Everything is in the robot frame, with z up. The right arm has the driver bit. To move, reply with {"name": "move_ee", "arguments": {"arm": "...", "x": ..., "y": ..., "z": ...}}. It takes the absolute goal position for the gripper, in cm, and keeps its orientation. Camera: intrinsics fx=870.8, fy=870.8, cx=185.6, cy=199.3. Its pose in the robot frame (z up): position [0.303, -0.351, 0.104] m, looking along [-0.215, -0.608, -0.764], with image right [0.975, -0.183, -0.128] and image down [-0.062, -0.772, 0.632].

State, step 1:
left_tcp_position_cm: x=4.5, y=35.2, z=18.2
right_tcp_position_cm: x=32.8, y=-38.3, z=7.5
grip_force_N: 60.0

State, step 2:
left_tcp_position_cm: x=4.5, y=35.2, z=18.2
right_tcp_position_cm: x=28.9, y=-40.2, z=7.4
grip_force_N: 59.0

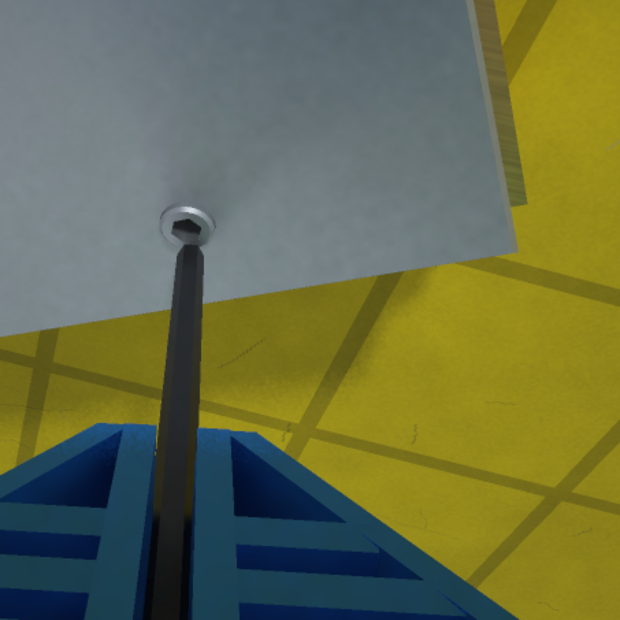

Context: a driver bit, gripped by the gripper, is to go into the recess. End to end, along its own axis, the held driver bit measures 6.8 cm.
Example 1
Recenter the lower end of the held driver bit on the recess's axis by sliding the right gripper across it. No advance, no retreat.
{"name": "move_ee", "arguments": {"arm": "right", "x": 28.9, "y": -39.9, "z": 7.4}}

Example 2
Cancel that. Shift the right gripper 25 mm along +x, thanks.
{"name": "move_ee", "arguments": {"arm": "right", "x": 31.4, "y": -40.2, "z": 7.4}}

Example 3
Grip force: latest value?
59.0 N
